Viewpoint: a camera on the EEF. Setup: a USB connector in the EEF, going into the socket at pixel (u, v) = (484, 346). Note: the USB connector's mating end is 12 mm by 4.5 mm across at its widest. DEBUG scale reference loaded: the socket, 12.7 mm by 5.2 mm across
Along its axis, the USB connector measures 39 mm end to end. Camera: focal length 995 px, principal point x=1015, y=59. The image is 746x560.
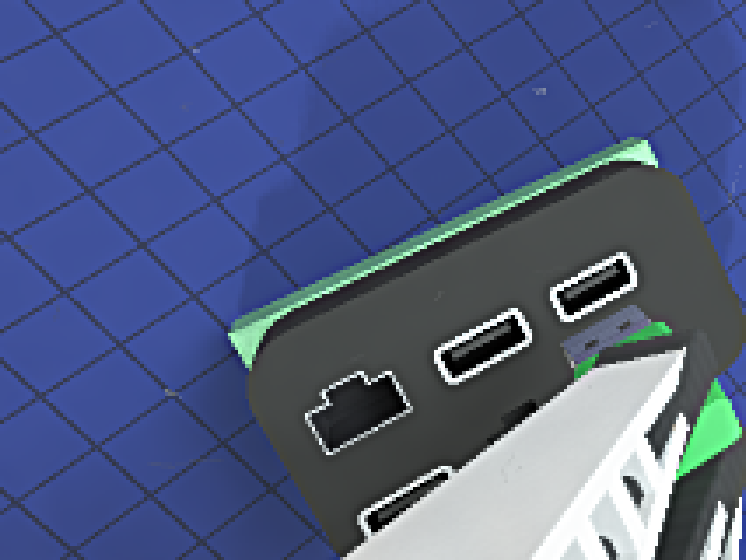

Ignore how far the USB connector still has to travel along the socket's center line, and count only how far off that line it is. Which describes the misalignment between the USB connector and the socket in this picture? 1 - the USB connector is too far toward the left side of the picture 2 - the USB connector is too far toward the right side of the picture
2
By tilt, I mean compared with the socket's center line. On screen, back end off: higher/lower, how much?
Lower, 9°
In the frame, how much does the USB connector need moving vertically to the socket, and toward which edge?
6 mm, toward the bottom edge
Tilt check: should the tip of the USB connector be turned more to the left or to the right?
right
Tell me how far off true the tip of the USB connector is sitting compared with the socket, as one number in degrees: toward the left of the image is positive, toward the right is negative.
4°
